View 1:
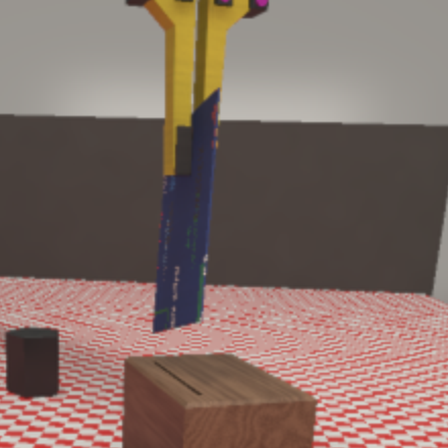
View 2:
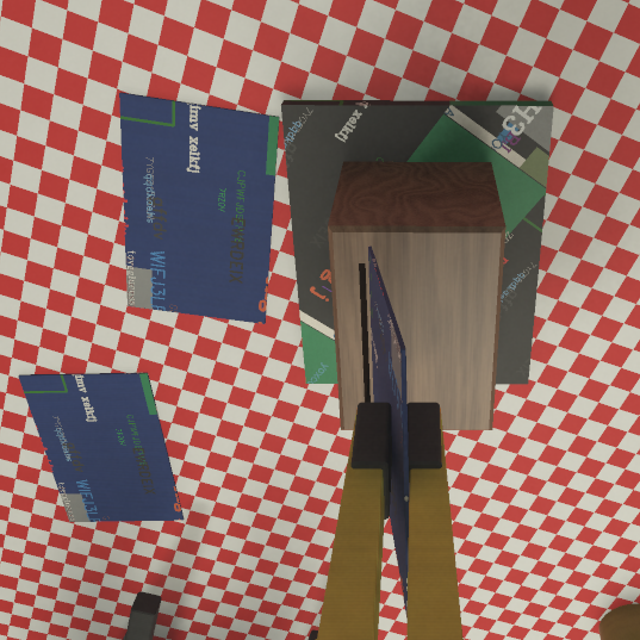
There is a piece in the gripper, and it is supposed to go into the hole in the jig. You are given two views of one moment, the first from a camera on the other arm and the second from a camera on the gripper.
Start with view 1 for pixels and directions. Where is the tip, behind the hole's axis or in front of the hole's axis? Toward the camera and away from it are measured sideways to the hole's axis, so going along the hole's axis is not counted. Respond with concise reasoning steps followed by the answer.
View 1: tip at (175, 328), hole at (174, 376)
View 2: tip at (372, 338), hole at (365, 341)
Let g be the gap along the axis, d the offset away from view 1's camera, and s the offset to the right in view 1
s ≈ -0.9 mm
In view 1 it looks 19.5 mm out along the axis: 0.97 g + 0.24 d = 19.5
In view 2 it looks -1.0 mm out along the axis: 0.57 g - 0.8 d + 0.19 s = -1.0
Solving: g = 16.9 mm, d = 13.1 mm
=> Behind
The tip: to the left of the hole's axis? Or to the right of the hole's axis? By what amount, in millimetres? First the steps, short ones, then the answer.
Tip at (175, 328), hole at (174, 376)
Gap along the axis ≈ 16.9 mm
Pushed straight in, it lands at (173, 369)
Its miss has a component of 2.2 px to the left
Scale that way ≈ 2.49 px/mm
Offset = 2.2 / 2.49 = 0.9 mm
=> 0.9 mm left
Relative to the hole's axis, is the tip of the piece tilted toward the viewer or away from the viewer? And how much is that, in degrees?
17 deg toward
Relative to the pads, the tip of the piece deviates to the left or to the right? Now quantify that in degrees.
7 deg left
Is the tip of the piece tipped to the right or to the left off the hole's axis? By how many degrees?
2 deg left
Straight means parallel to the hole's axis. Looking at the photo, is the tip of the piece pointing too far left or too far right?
It's pointing too far left.
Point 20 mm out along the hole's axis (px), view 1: (177, 326)
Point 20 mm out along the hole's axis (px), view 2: (360, 379)
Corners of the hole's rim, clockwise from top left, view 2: (358, 264), (365, 264), (370, 409), (364, 409)
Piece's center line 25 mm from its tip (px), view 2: (379, 369)
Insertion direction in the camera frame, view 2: [0.00, -0.50, 0.87]
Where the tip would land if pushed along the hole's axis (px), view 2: (375, 307)
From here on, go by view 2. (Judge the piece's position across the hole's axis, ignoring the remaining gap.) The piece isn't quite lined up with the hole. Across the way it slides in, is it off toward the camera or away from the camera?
toward
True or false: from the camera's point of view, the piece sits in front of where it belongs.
True
